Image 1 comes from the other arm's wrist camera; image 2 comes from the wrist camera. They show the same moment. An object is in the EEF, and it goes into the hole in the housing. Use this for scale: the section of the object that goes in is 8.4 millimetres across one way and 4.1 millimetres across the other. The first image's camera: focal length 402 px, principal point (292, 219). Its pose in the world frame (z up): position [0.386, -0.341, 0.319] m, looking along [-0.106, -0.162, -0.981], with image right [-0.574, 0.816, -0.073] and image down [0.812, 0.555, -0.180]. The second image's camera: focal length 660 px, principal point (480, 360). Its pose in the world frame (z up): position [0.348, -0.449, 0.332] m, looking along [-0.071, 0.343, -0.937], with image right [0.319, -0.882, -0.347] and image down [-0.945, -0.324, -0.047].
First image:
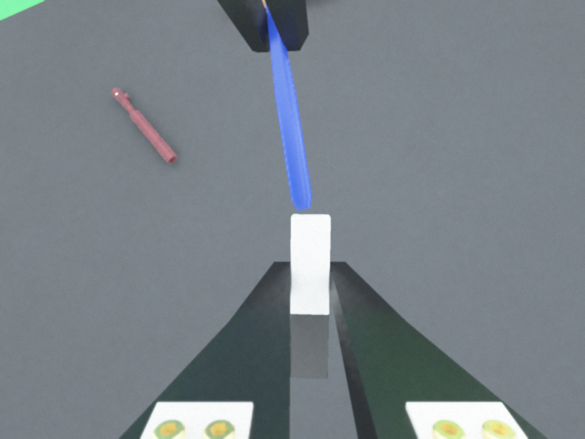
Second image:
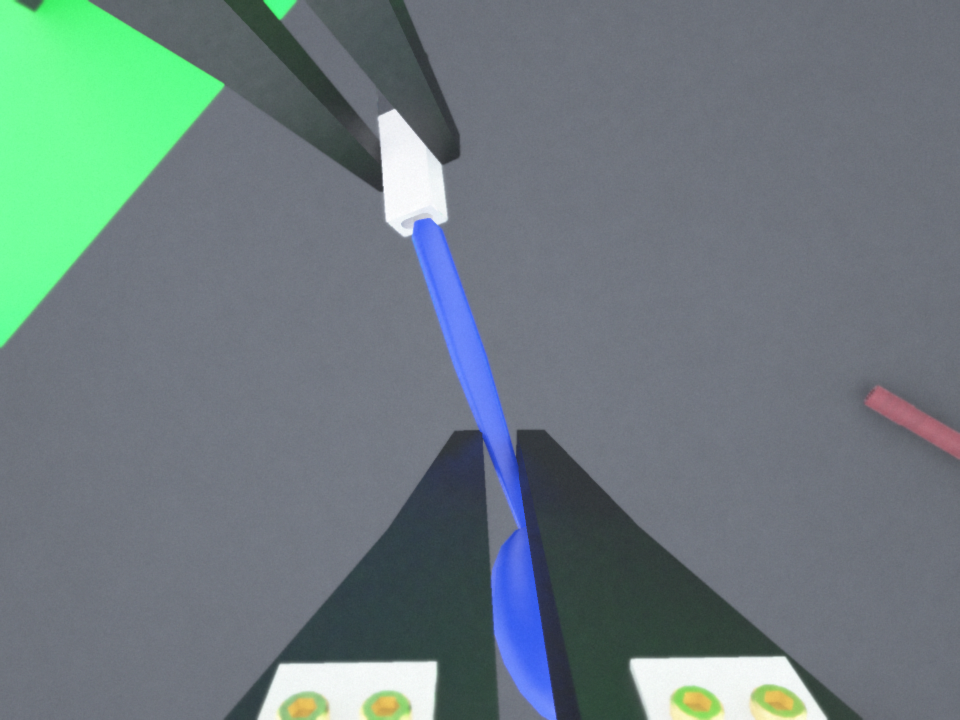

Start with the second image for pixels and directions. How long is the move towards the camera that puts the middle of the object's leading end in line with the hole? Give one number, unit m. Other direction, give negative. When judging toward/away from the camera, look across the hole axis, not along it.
-0.0032
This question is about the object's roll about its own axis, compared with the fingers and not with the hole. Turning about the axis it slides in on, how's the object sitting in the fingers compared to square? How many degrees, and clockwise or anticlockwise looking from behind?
5.6 degrees clockwise
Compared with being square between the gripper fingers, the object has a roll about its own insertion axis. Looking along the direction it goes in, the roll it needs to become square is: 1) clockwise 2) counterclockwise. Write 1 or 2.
2
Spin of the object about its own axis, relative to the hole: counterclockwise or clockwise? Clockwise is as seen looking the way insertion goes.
Clockwise
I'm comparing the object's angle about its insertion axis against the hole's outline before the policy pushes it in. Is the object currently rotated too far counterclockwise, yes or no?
No.
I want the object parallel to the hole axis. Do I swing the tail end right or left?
Left
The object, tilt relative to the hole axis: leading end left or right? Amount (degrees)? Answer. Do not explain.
Left, 11.2 degrees
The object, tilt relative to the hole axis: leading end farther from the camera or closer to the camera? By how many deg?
Closer, 0.8 degrees
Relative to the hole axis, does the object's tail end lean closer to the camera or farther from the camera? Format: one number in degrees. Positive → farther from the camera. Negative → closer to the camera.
0.8
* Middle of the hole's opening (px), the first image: (310, 215)
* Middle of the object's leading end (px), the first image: (303, 209)
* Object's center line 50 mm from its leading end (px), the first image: (282, 75)
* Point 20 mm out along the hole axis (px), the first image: (311, 161)
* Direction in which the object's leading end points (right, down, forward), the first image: [0.15, 0.99, -0.01]
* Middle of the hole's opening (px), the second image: (417, 221)
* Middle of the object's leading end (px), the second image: (422, 221)
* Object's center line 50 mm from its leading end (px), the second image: (480, 391)
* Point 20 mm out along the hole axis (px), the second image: (423, 285)
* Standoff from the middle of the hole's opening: 0.0025 m
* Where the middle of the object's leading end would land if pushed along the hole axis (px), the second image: (422, 213)
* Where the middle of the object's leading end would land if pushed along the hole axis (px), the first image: (303, 216)
